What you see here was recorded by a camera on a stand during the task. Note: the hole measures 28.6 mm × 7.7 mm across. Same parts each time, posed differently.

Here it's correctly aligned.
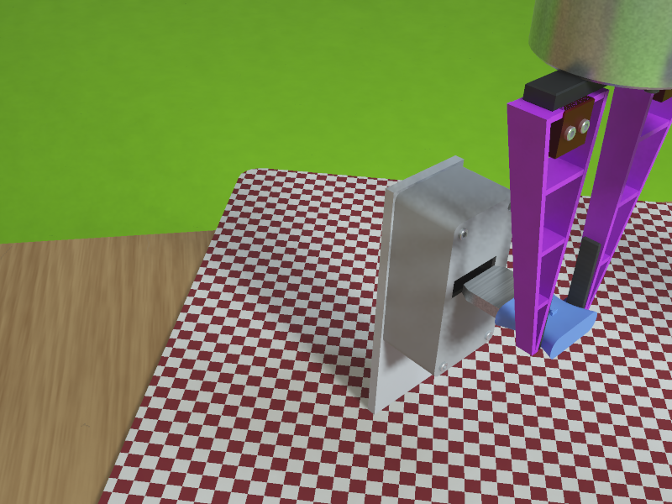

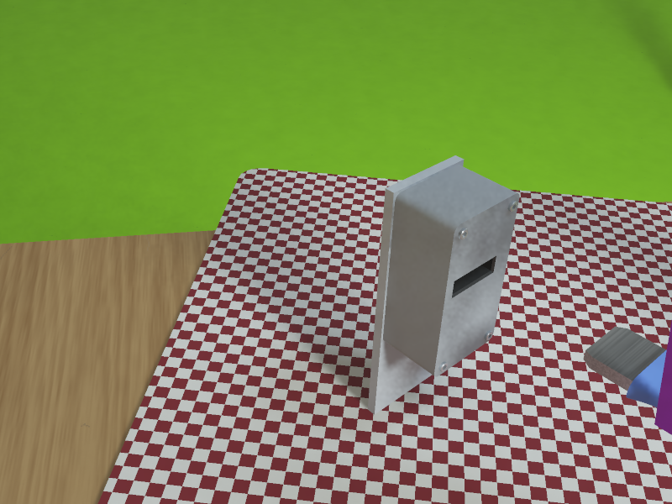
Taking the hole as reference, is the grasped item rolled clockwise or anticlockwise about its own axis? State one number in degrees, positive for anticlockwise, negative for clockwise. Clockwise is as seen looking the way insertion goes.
0
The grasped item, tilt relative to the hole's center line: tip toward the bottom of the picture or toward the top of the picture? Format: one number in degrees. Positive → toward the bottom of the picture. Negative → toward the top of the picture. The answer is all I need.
0
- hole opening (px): [474, 276]
